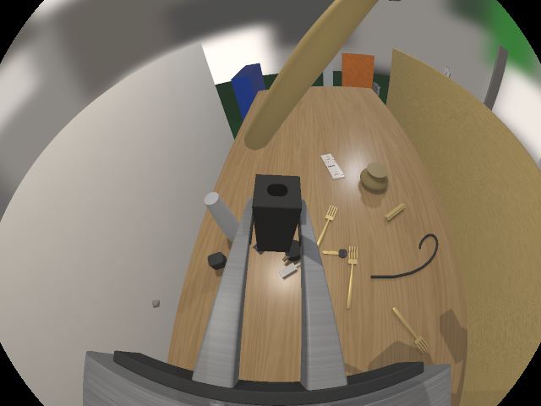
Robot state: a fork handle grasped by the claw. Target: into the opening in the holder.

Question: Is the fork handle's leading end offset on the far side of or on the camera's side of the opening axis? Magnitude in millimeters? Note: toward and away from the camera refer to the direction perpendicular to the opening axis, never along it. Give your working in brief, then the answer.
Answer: Leading end at [251, 145], opening at [277, 189]
Gap along the axis ≈ 31.1 mm
Pushed straight in, it lands at [255, 192]
Its miss has a component of 2.4 px towards the camera
Scale that way ≈ 1.49 px/mm
Offset = 2.4 / 1.49 = 1.6 mm
Final answer: 1.6 mm to the camera's side

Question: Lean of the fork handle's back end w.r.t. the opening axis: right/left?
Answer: Right

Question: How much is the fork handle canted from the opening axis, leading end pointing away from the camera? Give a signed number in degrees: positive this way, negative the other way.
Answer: 11

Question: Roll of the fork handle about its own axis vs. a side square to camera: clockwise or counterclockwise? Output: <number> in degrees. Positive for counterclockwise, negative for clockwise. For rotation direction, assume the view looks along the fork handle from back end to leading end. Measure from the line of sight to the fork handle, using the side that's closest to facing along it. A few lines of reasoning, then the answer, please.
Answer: Across its leading end, its midline runs from [245, 143] to [258, 147]
Square to the camera, that would run from [245, 141] to [258, 149]
So it's rolled about 15° counterclockwise
Final answer: 15

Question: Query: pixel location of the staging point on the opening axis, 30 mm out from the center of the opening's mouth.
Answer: [280, 145]

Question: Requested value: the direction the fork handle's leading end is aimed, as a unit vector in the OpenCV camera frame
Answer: [-0.43, 0.37, 0.82]

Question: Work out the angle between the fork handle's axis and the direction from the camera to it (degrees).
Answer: 44

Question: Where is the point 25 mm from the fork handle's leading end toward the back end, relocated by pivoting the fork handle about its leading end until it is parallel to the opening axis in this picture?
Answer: [248, 87]
